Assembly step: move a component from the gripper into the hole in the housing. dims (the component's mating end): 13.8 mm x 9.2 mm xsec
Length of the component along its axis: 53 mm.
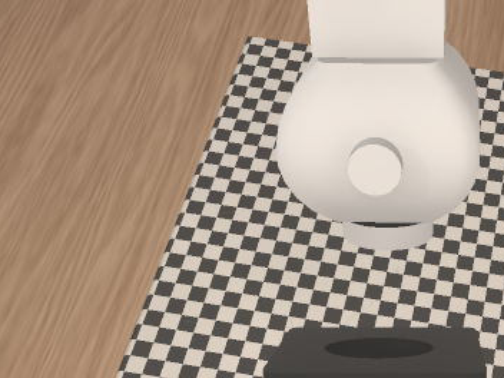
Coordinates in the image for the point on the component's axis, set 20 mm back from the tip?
(383, 107)

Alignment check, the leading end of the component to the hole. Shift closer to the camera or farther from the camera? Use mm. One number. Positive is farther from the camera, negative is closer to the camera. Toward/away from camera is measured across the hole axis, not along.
-11

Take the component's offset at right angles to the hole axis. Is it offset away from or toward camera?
Away

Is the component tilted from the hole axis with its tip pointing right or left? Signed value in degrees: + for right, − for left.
1

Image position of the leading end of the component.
(388, 236)

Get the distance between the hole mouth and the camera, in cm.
11.3 cm

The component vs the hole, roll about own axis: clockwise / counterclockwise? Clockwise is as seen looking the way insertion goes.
clockwise

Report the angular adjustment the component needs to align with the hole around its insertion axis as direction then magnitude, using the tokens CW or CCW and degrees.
CCW 3

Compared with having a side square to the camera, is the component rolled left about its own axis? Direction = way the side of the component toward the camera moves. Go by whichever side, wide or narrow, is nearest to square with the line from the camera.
yes

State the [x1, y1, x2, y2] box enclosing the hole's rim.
[324, 337, 433, 358]

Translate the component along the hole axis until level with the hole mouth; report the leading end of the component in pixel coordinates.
(389, 328)

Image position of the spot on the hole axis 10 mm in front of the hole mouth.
(378, 278)

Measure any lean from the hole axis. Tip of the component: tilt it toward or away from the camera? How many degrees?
Toward, 21°

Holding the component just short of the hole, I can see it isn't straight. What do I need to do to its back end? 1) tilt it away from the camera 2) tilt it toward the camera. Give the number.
1
